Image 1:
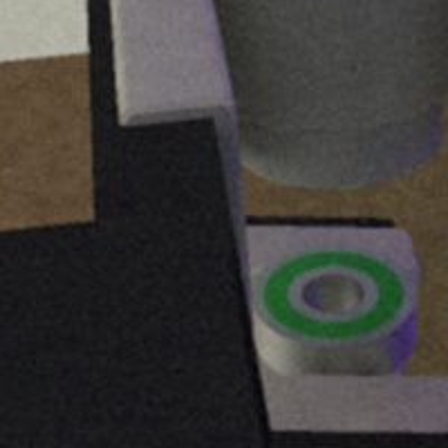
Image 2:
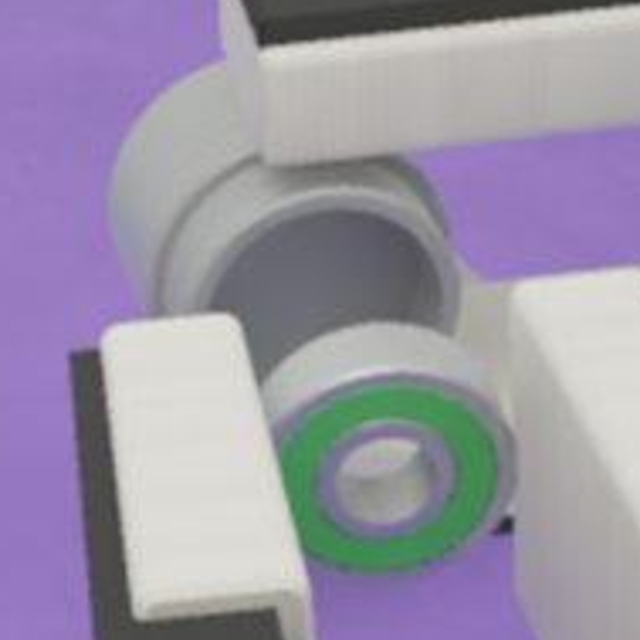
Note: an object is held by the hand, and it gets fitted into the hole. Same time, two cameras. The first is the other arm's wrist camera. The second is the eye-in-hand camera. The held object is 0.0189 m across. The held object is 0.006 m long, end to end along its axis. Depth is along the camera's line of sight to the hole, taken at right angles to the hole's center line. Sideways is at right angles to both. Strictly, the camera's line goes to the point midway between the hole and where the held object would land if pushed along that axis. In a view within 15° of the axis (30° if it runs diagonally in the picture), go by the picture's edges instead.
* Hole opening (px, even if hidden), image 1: (337, 142)
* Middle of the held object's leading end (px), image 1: (333, 293)
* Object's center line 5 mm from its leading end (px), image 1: (334, 327)
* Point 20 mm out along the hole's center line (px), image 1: (347, 301)
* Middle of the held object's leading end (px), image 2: (373, 436)
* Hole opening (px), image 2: (323, 320)
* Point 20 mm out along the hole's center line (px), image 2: (396, 451)
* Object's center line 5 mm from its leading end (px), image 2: (383, 473)
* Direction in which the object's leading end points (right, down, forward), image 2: [-0.04, -0.57, 0.82]
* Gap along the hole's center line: 19.7 mm
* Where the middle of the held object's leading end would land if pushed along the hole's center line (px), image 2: (303, 308)
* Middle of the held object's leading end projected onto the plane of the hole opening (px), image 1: (322, 137)
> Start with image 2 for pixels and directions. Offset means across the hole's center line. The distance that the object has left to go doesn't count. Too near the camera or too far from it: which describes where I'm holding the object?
Too near the camera.
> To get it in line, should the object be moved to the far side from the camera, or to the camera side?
To the far side from the camera, 1.9 mm.
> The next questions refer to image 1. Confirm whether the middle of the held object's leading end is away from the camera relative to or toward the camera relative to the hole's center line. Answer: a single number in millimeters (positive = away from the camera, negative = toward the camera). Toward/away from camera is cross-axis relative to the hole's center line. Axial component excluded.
1.5
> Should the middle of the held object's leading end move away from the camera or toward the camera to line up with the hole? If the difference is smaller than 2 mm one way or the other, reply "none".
none
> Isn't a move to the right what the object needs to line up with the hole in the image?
Yes
